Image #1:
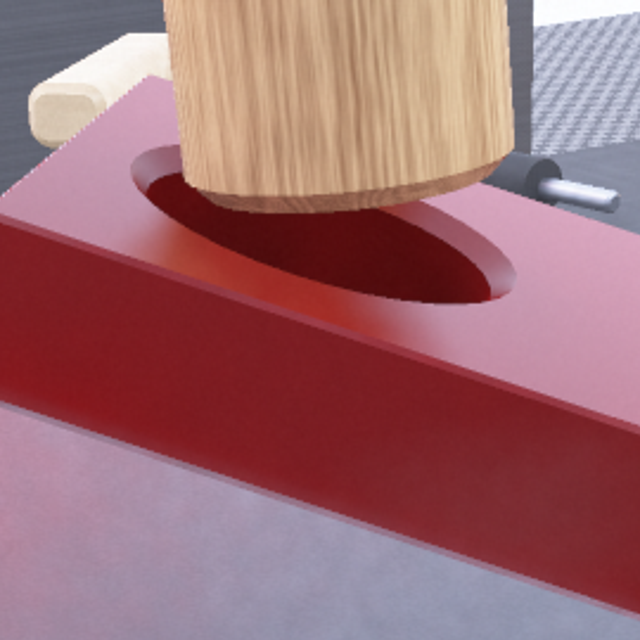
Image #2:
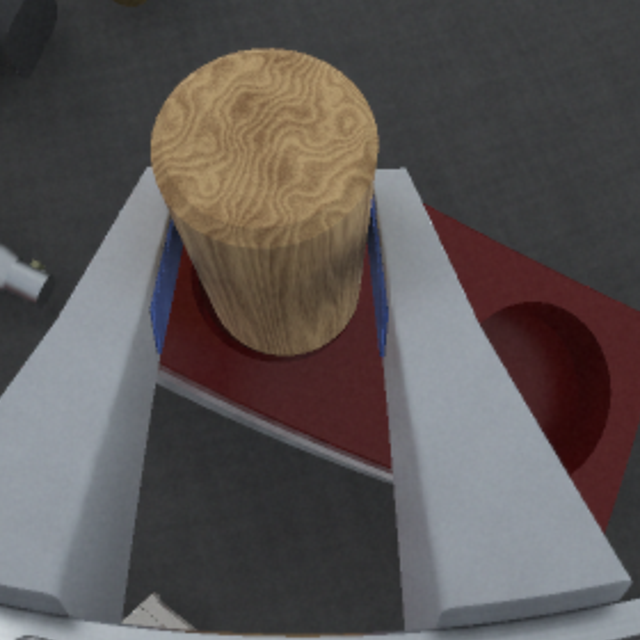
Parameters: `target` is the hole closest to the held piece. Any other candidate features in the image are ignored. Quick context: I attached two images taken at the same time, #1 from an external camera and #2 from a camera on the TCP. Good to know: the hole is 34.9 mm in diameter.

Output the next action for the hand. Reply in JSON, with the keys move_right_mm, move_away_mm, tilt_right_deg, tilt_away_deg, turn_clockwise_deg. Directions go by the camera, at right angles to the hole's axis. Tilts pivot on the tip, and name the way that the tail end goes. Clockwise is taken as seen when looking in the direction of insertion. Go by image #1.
{"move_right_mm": -1.2, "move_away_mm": 2.8, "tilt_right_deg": 22, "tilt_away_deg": -3, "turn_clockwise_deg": 0}
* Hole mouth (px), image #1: [325, 220]
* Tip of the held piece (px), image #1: [350, 179]
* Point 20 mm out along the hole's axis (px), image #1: [385, 15]
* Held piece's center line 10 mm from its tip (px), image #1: [340, 71]
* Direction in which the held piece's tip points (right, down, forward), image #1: [0.10, 0.90, 0.42]
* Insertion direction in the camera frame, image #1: [-0.27, 0.84, 0.48]
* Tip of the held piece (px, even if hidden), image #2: [285, 287]
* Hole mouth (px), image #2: [278, 276]
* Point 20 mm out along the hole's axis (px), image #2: [307, 264]
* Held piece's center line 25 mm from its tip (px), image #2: [279, 248]
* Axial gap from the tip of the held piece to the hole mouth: 0.5 cm
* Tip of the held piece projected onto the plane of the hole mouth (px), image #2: [278, 290]
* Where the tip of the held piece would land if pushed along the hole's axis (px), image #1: [335, 231]
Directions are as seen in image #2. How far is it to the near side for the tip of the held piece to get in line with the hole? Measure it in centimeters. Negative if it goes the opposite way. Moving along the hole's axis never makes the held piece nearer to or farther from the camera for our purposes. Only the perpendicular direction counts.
-0.1
